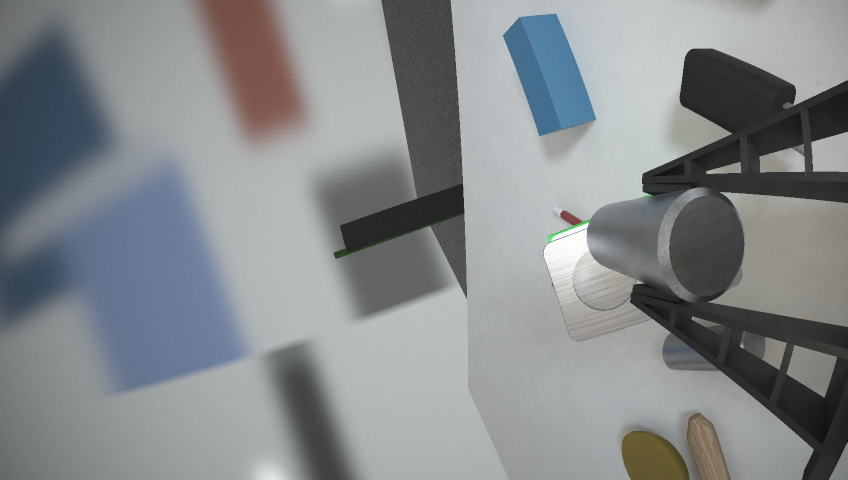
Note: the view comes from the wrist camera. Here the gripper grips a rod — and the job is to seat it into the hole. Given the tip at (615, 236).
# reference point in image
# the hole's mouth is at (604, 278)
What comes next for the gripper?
Tilt the rod's back end 14 deg left and 3 deg down in the image, pivoting on its tip. Shift the rod 0.31 cm left and 1.81 cm down in the image. Then slide it straight in.
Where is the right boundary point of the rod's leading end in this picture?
(639, 237)
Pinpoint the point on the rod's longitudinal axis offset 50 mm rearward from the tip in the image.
(672, 242)
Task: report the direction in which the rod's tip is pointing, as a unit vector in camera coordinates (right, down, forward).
[0.20, -0.04, 0.98]
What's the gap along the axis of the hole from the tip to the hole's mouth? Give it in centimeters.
Can't tell exactly from nearly end-on: roughly 0.00 to 1.40 cm. A look from the side would settle it.
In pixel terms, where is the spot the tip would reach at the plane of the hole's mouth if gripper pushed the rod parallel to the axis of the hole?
(614, 235)
